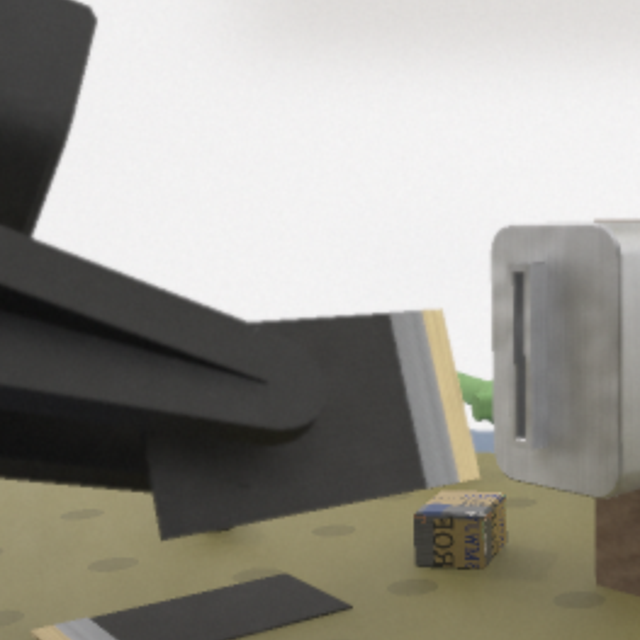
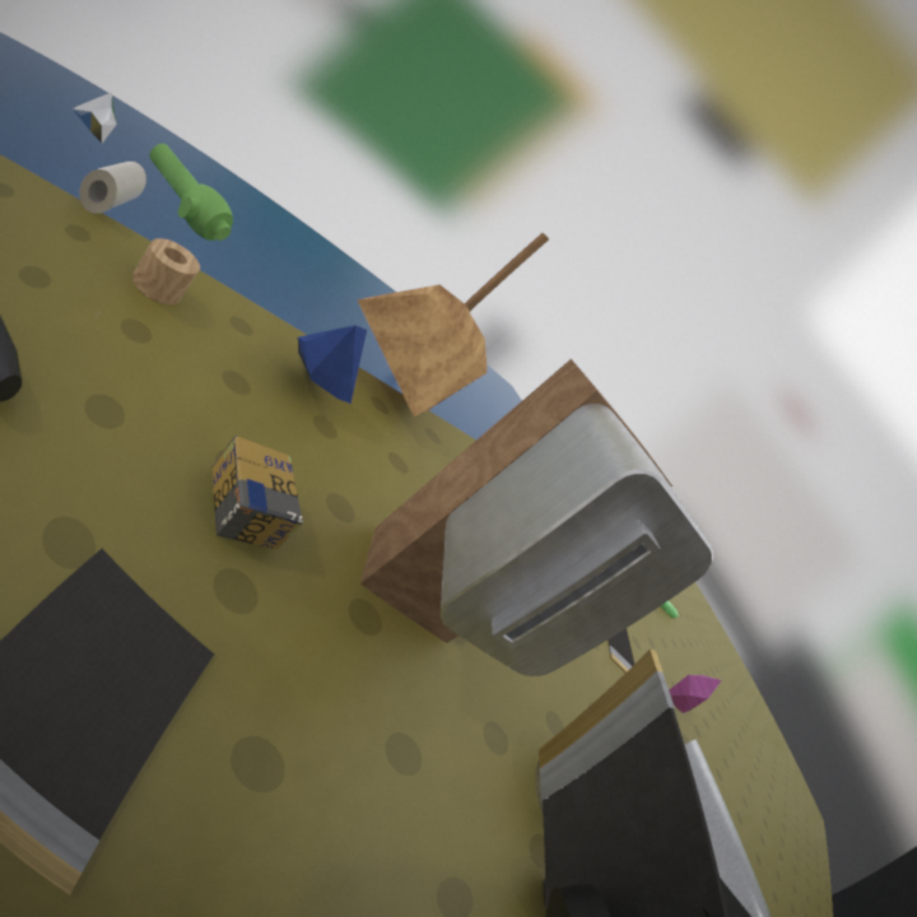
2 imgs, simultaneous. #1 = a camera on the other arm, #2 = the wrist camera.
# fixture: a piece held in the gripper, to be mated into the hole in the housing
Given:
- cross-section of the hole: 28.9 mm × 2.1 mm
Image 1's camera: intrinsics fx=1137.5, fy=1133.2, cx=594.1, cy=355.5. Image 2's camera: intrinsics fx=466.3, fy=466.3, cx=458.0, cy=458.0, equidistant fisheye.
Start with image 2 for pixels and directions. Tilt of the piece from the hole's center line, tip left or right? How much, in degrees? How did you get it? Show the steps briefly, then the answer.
Tip at [592, 707]
30 mm back along its center line: [619, 898]
If it were straight, that would be at [627, 899]
The difference has a component of 7.7 px left
At about 8.84 px/mm, that's 7.7 / 8.84 = 0.9 mm
Its back end leans asin(0.9 / 30) = 2° that way, so its tip points right
=> right, 2 degrees

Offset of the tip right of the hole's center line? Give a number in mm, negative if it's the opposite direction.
-1.2

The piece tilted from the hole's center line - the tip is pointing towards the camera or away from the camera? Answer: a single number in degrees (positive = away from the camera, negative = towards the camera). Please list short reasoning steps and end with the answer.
If it were straight, the piece would be seen about 60° from end-on
It's seen about 55° from end-on
Its back end leans 60 - 55 = 5° towards the camera, so its tip points away from the camera
=> 5

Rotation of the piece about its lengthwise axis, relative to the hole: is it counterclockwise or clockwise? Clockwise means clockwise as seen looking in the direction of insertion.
counterclockwise

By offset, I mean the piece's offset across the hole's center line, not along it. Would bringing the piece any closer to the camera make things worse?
No

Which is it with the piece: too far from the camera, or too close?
Too far from the camera, 5.9 mm.

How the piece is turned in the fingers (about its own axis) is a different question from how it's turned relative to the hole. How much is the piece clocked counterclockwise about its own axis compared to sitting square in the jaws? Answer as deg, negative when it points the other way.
-26

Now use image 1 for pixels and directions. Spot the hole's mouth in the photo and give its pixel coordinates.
[519, 356]

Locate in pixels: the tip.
[459, 393]

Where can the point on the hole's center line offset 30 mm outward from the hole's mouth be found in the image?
[379, 375]

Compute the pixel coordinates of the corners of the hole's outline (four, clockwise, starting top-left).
[513, 272], [522, 273], [524, 439], [516, 438]

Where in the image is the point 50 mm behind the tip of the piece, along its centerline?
[145, 434]

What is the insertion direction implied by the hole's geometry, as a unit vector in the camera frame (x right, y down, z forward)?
[0.67, -0.10, 0.74]

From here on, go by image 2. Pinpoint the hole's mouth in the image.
[574, 597]

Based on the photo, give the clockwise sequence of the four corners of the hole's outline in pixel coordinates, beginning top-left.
[505, 636], [642, 544], [648, 552], [512, 641]

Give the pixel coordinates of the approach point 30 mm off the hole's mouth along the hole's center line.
[611, 758]

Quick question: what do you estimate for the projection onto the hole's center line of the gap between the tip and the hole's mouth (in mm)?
18.0 mm

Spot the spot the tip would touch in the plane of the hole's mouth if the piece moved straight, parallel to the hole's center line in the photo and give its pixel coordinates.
[573, 621]

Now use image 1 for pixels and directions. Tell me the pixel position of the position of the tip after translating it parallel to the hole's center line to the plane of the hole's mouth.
[539, 380]
